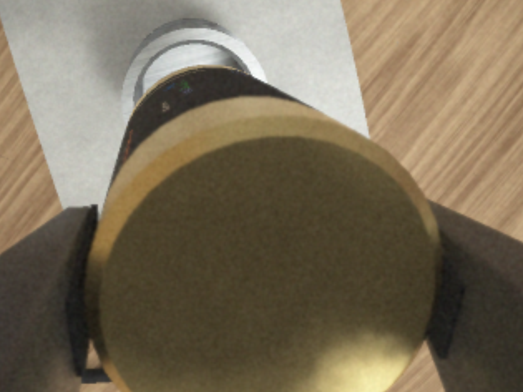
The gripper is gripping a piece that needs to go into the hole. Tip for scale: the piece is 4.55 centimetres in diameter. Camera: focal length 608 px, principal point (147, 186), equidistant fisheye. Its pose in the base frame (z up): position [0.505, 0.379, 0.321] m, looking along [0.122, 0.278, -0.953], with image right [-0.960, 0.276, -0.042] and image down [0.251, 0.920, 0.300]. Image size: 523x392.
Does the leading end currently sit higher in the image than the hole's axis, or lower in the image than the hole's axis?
Higher
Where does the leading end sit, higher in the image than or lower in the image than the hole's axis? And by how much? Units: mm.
Higher, 2.6 mm
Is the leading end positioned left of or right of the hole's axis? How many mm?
Right, 0.1 mm
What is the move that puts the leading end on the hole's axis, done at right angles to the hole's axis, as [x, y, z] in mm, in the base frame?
[0.8, 2.4, 0.0]
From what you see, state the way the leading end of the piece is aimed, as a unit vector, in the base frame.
[0.04, 0.04, -1.00]
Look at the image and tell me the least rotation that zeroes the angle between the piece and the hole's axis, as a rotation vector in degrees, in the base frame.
[-2, 2, 0]
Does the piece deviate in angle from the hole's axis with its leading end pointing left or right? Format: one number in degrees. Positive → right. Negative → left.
-2
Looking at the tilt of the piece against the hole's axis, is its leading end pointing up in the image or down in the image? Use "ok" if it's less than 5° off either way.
ok
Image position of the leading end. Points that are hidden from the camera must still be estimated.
(207, 147)
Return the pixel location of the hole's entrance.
(195, 102)
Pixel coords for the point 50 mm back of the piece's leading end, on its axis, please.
(229, 198)
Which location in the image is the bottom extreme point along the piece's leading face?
(205, 219)
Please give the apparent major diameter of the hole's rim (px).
115 px
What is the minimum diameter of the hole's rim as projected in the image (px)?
113 px
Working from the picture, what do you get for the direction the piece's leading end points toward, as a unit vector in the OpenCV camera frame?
[0.01, -0.26, 0.97]
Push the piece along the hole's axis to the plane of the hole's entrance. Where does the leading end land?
(196, 95)
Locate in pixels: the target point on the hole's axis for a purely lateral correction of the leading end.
(207, 156)
